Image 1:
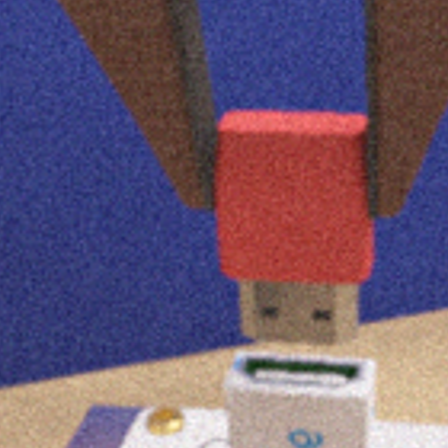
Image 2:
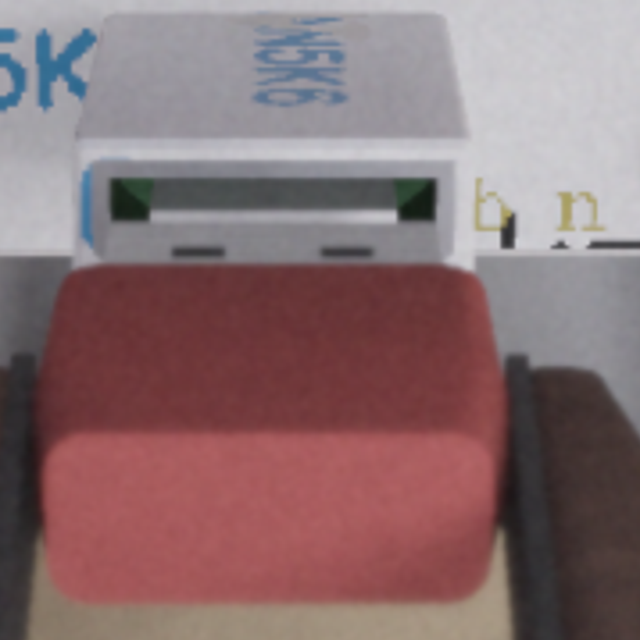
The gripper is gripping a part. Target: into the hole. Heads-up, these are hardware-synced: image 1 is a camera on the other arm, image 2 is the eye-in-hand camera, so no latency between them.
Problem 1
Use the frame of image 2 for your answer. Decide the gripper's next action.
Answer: It's lined up and straight, so guide it straight in.
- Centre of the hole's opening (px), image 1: (300,371)
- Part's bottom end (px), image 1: (299,335)
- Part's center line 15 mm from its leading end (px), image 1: (295,221)
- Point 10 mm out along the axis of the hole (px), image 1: (298,301)
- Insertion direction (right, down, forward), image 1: [0.02, 0.84, 0.54]
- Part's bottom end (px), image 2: (272,269)
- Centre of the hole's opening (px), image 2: (273,232)
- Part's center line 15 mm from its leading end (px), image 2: (270,397)
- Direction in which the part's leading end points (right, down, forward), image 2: [0.00, -0.27, 0.96]
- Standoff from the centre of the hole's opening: 5.2 mm
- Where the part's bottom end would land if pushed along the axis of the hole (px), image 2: (273,232)
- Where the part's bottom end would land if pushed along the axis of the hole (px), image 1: (300,371)
